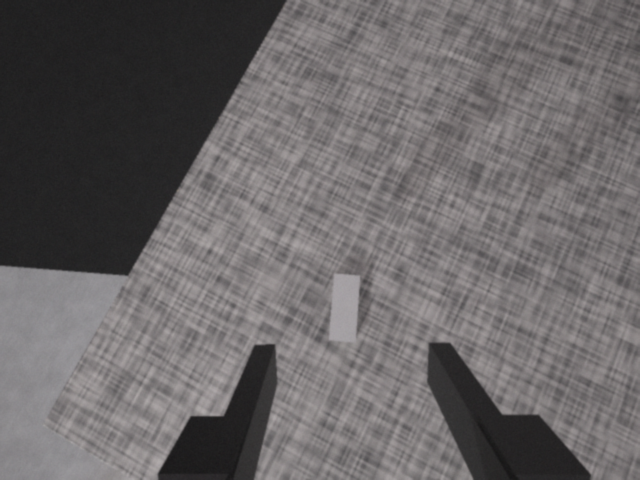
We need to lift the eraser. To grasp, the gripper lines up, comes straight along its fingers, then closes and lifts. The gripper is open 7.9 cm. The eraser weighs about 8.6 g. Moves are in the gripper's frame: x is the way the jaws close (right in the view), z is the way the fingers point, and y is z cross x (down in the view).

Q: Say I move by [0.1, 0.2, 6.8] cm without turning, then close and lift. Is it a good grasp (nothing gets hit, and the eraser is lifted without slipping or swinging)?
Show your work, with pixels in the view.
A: Open fingertips: [292, 313] and [400, 311]
Their height above the table: 1.9 cm
Way in: clear.
Between the pads: nothing. They close 0.5 cm short of it.
Answer: No.

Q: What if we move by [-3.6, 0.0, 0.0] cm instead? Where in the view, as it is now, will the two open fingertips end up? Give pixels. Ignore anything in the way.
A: [209, 362] and [357, 361]

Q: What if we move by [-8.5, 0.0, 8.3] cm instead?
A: [184, 304] and [285, 303]

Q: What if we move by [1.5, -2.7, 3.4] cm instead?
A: [307, 290] and [436, 288]

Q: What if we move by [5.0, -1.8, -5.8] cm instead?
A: [392, 406] and [627, 405]

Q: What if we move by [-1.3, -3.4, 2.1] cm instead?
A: [256, 288] and [394, 286]

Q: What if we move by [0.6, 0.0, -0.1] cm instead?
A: [287, 362] and [438, 361]

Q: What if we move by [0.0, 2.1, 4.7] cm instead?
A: [289, 351] and [405, 350]
